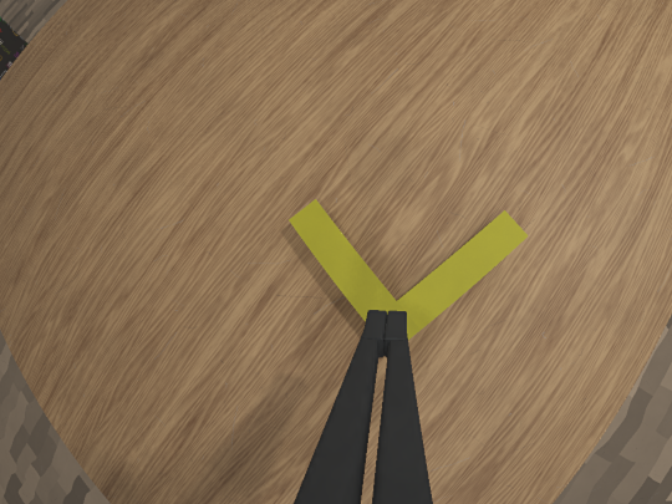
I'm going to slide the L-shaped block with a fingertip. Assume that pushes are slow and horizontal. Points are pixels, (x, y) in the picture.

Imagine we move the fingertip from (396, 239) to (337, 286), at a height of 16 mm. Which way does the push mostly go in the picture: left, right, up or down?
left

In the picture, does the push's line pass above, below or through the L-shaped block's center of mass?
Above it

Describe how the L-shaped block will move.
It slides, and turns counterclockwise by about 15° (seen from above).
